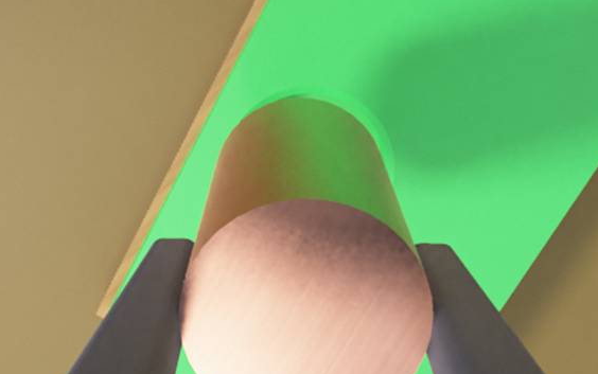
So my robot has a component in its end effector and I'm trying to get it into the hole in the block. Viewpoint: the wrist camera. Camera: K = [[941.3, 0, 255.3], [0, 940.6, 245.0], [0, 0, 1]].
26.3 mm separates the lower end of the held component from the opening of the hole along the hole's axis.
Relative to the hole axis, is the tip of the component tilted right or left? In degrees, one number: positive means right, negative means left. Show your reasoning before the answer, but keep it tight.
Tip at (299, 181)
50 mm back along its center line: (304, 307)
If it were straight, that would be at (304, 307)
The difference has a component of 0.0 px left
At about 9.0 px/mm, that's 0.0 / 9.0 = 0.0 mm
Its rear end leans asin(0.0 / 50) = 0° that way
Answer: 0
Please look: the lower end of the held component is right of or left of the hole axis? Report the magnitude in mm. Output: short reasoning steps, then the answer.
Tip at (299, 181), hole at (308, 171)
Gap along the axis ≈ 26.3 mm
Pushed straight in, it lands at (297, 142)
Its miss has a component of 11.7 px left
Scale that way ≈ 5.32 px/mm
Offset = 11.7 / 5.32 = 2.2 mm
Answer: Left, 2.2 mm
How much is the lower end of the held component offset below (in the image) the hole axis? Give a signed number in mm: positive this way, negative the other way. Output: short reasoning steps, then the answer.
Tip at (299, 181), hole at (308, 171)
Gap along the axis ≈ 26.3 mm
Pushed straight in, it lands at (297, 142)
Its miss has a component of 28.7 px up in the image
Scale that way ≈ 5.16 px/mm
Offset = 28.7 / 5.16 = 5.6 mm
Answer: -5.6
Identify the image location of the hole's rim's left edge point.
(231, 170)
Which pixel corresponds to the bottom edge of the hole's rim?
(307, 243)
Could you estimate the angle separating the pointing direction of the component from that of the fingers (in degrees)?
0°
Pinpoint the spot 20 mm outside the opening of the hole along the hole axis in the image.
(311, 203)
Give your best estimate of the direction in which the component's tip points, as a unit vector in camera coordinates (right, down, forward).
[0.03, -0.34, 0.94]
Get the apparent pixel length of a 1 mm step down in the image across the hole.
5.1
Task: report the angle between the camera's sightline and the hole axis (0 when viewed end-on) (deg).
16°
